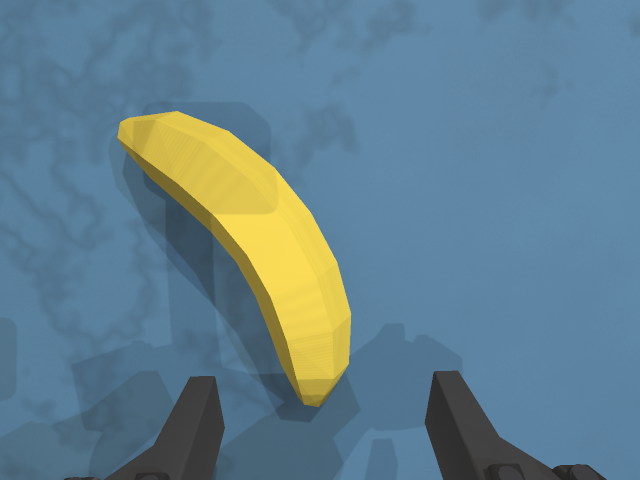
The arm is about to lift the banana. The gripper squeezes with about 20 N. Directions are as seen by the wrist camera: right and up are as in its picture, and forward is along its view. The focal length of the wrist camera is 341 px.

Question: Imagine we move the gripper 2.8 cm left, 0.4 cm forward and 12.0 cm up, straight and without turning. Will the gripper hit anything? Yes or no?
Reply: Yes

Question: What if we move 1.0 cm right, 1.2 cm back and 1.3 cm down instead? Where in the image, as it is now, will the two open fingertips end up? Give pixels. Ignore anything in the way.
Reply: [246, 474] and [481, 468]
